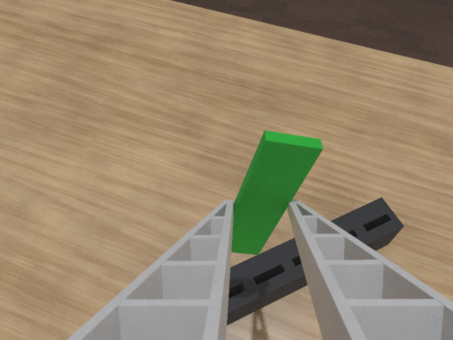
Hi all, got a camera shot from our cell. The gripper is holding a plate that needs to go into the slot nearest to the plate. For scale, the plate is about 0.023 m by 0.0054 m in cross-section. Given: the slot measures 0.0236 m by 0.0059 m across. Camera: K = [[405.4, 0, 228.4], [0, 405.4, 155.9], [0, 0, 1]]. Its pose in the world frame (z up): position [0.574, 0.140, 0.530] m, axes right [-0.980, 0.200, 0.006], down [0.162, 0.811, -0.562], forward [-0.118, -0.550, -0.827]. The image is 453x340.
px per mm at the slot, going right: 1.4

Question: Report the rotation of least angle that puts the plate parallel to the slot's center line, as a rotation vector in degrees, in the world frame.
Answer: [-3, 13, 0]
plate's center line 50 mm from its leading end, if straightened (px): [240, 207]
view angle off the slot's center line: 16°
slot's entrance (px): [229, 293]

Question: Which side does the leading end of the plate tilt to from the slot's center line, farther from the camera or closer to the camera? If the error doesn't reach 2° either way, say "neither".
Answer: closer

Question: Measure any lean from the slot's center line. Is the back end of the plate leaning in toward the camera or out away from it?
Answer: away

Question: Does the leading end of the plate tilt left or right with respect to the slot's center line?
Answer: left

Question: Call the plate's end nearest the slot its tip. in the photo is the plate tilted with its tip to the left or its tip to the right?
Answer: left

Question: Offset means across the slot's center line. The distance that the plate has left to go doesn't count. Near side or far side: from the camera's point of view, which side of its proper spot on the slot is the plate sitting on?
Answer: Far side

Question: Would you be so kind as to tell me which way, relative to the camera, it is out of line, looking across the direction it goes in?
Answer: Away from the camera
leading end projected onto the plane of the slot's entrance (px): [235, 290]

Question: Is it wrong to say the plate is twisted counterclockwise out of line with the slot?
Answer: Yes

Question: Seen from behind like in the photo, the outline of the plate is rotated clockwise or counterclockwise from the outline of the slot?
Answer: clockwise

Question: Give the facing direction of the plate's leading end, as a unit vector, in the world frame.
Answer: [0.23, 0.06, -0.97]
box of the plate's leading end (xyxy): [217, 242, 258, 255]
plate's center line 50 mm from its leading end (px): [263, 198]
